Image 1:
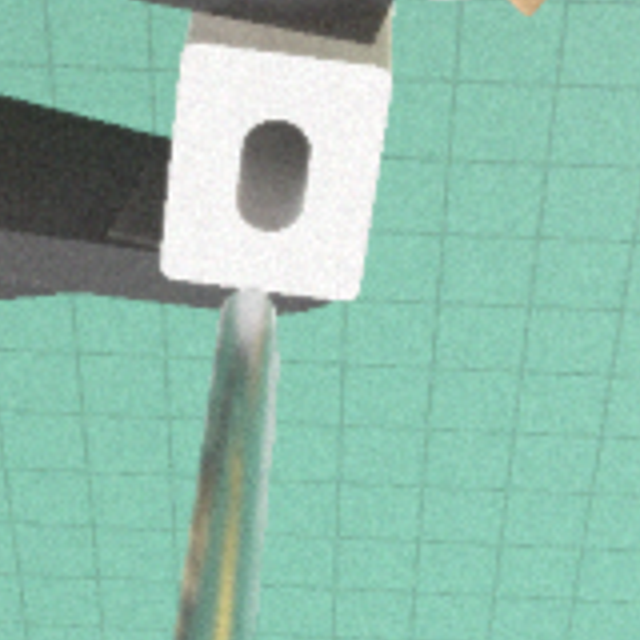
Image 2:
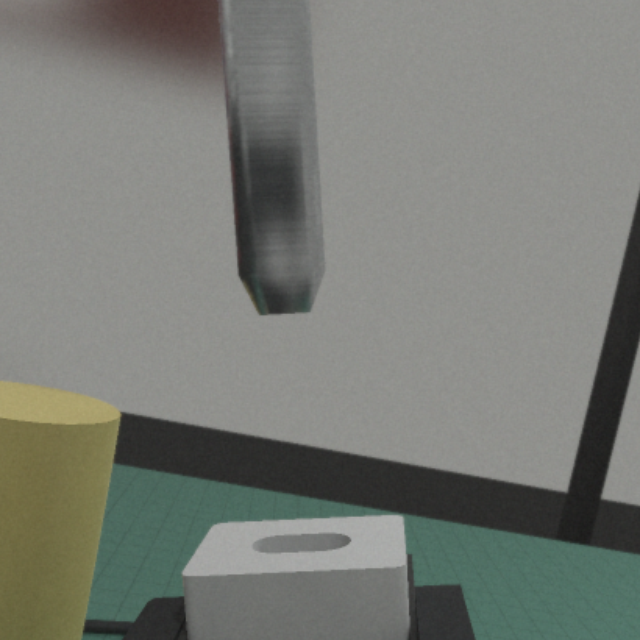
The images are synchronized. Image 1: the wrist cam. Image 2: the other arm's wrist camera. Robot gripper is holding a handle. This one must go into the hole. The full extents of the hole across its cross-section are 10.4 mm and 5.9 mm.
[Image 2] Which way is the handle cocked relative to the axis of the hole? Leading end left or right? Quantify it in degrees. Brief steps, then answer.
Leading end at [284, 313]
20 mm back along its center line: [271, 106]
If it were straight, that would be at [271, 106]
The difference has a component of 0.0 px right
At about 10.39 px/mm, that's 0.0 / 10.39 = 0.0 mm
Its back end leans asin(0.0 / 20) = 0° that way
=> 0 degrees

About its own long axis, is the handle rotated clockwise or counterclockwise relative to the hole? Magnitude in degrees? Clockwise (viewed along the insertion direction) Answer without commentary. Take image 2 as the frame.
counterclockwise, 10 degrees

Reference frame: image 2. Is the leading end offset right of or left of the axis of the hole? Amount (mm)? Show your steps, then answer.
Leading end at [284, 313], hole at [301, 542]
Gap along the axis ≈ 24.1 mm
Pushed straight in, it lands at [299, 543]
Its miss has a component of 1.6 px left
Scale that way ≈ 9.59 px/mm
Offset = 1.6 / 9.59 = 0.2 mm
=> left, 0.2 mm
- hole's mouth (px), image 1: [273, 176]
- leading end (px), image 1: [253, 316]
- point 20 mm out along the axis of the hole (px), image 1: [259, 292]
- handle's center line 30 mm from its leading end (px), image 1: [225, 549]
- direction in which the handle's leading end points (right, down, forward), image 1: [0.05, -0.56, 0.83]
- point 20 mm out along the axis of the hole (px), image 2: [289, 353]
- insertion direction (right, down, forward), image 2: [0.05, 0.99, 0.15]
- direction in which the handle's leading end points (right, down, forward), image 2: [0.05, 0.99, 0.15]
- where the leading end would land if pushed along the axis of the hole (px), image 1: [270, 174]
